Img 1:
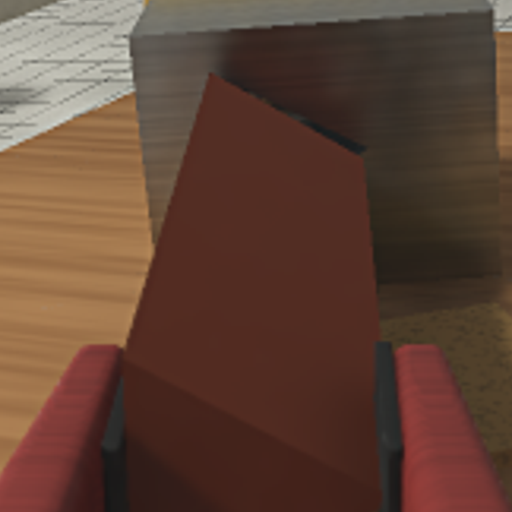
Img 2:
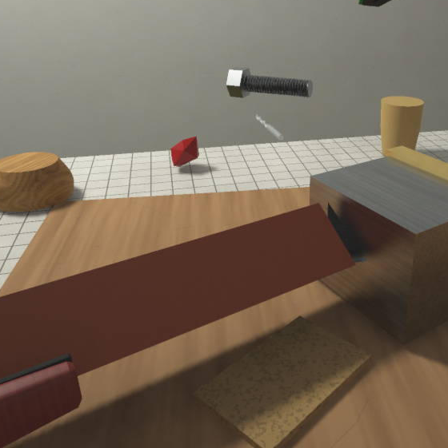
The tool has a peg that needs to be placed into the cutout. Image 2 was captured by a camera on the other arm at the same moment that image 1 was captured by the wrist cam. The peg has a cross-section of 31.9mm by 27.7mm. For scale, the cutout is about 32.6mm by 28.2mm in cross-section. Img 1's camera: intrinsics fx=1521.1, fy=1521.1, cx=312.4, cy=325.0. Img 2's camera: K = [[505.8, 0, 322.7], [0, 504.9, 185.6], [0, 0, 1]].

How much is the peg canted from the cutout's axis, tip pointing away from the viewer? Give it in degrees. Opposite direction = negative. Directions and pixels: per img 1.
0
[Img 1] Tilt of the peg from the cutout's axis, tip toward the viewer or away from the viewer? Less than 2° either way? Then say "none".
none
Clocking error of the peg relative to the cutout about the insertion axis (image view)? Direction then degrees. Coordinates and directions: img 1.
CW 4 deg
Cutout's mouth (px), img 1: x=268, y=155
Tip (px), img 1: x=262, y=158
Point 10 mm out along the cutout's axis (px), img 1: x=266, y=170
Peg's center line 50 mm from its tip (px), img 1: x=251, y=246
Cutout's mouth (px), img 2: x=339, y=242
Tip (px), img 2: x=329, y=243
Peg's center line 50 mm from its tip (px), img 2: x=225, y=280
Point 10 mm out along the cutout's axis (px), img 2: x=321, y=249
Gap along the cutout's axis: 5.4 mm
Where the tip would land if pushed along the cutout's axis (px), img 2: x=338, y=240
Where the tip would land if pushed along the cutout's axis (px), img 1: x=263, y=150
